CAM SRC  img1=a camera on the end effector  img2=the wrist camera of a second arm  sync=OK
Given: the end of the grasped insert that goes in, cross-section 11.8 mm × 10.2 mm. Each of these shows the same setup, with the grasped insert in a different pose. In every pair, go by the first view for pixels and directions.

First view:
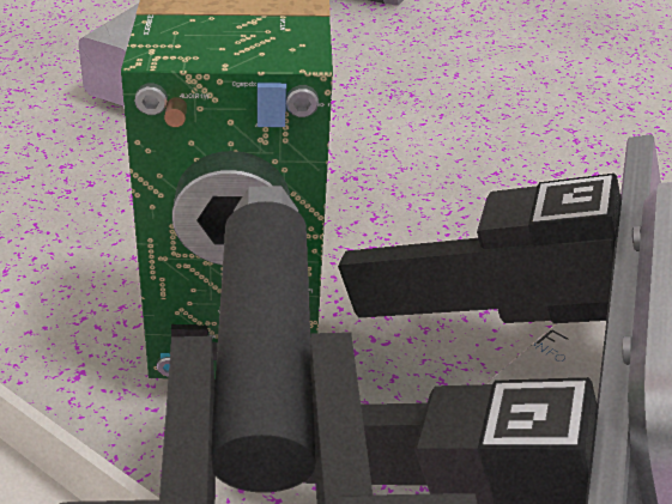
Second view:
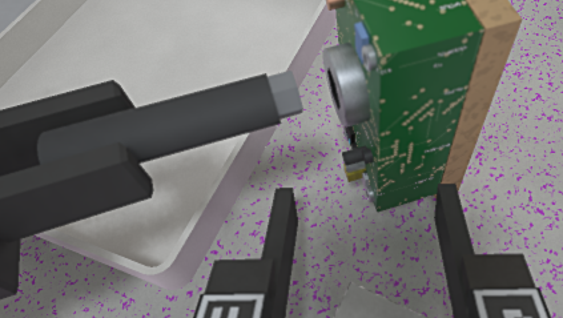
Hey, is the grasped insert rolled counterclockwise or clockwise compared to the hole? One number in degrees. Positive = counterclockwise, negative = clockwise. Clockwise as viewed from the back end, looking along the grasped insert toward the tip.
2
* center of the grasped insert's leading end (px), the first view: [265, 208]
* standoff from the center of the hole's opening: 11.0 mm

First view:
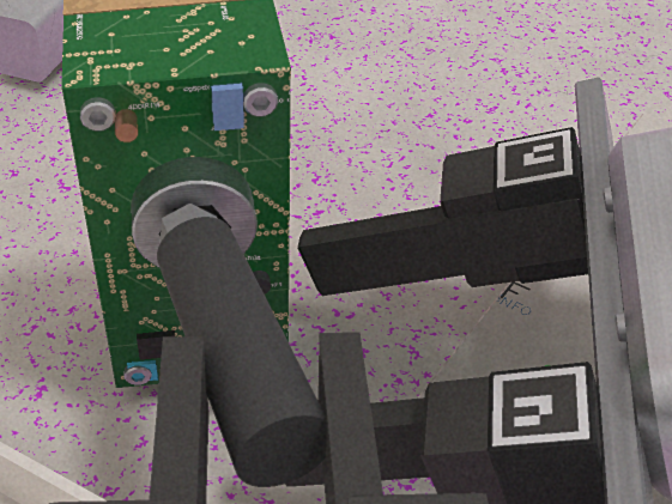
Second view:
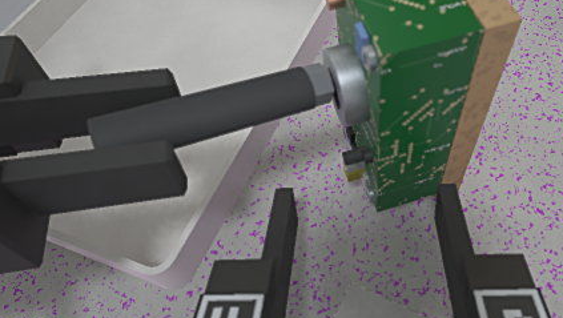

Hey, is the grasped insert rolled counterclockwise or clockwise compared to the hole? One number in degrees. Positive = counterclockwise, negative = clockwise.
20
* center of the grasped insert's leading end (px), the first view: [187, 230]
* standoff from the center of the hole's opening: 1.8 mm

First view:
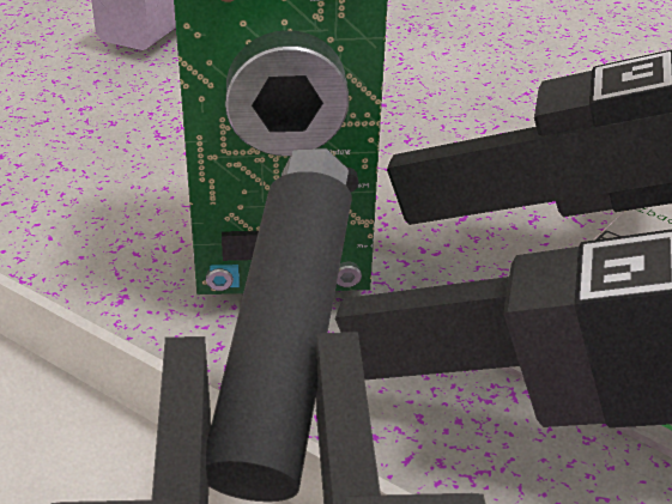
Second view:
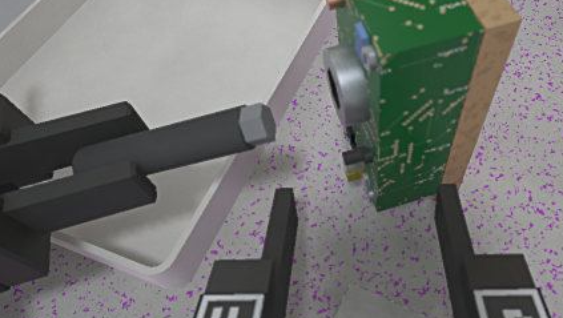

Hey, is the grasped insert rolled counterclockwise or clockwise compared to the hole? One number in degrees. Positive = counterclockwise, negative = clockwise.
11
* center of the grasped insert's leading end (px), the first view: [315, 169]
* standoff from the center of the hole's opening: 20.5 mm
